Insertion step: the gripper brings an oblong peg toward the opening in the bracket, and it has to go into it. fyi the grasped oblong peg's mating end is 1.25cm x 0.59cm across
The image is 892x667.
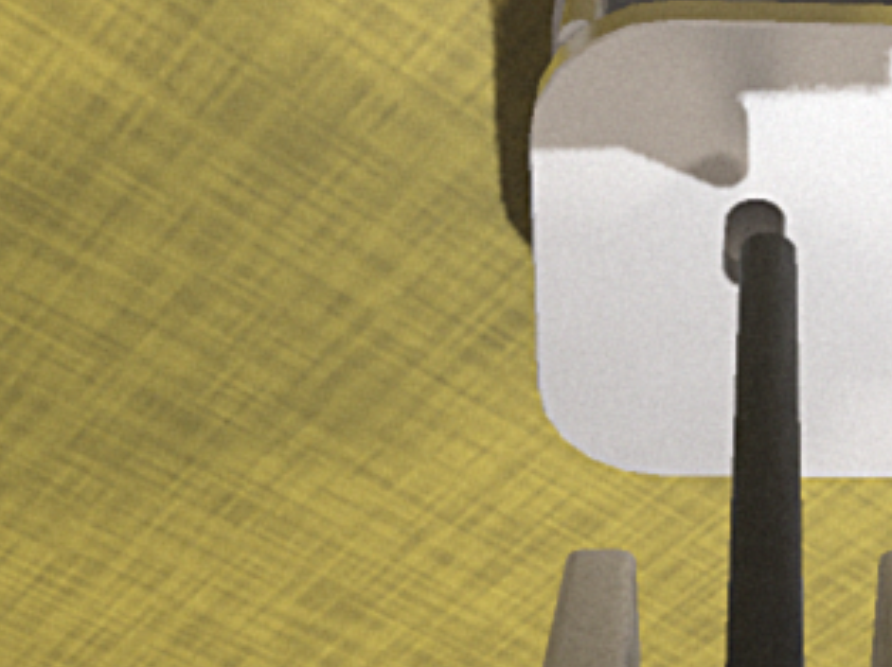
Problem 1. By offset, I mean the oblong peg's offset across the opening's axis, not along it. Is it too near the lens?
Yes
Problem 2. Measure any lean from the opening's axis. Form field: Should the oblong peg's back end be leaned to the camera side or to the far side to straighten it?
The back end should be leaned 5° to the camera side.
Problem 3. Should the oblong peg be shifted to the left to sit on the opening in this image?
Yes
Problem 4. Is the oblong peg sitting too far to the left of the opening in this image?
No
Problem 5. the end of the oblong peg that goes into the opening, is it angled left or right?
right
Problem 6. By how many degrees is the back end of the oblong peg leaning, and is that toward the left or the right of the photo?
4°, toward the left.
